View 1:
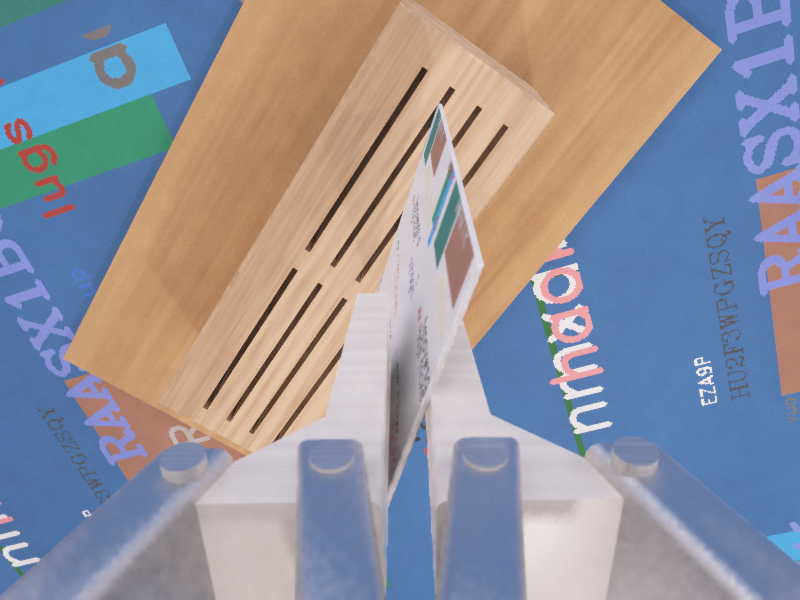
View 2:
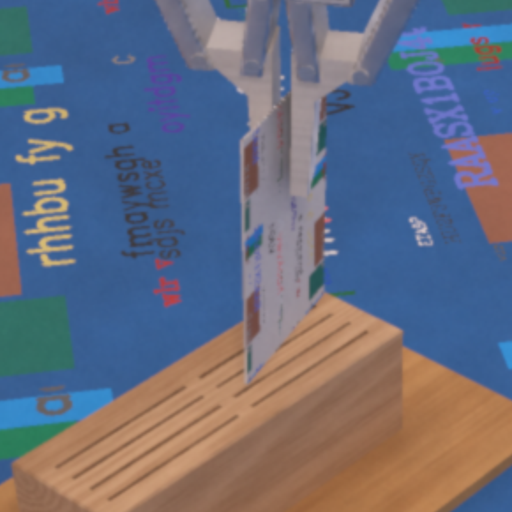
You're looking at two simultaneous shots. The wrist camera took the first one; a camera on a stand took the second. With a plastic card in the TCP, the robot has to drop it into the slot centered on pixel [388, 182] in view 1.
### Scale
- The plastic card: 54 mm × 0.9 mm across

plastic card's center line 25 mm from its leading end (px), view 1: [405, 255]
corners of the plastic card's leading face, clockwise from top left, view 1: [436, 108], [440, 110], [376, 304], [373, 303]
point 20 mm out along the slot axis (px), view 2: [273, 297]

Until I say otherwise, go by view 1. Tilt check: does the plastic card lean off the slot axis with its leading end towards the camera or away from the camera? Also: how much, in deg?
1 degree towards
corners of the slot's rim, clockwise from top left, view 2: [216, 385], [329, 313], [332, 315], [220, 387]

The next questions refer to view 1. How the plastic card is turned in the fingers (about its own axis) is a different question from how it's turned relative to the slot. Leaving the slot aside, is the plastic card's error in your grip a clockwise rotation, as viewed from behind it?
Yes

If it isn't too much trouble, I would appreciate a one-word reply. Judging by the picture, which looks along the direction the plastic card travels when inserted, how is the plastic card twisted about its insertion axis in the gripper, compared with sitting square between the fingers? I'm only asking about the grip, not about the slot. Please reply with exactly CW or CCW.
CW
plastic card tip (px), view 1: [404, 213]
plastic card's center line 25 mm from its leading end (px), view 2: [285, 273]
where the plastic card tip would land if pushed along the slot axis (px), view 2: [286, 359]
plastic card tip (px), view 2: [285, 338]

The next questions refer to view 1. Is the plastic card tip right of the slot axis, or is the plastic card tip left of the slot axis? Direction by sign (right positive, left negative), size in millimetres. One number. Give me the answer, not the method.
5.0

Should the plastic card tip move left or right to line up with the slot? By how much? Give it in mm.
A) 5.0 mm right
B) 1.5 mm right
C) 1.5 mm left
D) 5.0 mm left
D

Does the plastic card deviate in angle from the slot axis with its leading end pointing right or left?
left
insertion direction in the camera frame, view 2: [0.00, 0.74, 0.67]

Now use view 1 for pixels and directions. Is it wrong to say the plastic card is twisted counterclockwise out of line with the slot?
No
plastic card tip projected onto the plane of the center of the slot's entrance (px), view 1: [405, 202]

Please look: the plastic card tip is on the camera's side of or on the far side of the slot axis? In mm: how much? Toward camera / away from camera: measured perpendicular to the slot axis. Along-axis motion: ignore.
4.3 mm to the far side

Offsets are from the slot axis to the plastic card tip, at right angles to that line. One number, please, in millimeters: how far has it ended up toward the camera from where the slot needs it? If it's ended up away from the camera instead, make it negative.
-4.3 mm
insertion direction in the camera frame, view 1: [0.05, -0.44, 0.90]
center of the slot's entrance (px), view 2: [276, 349]
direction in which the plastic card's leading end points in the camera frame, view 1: [0.00, -0.46, 0.89]
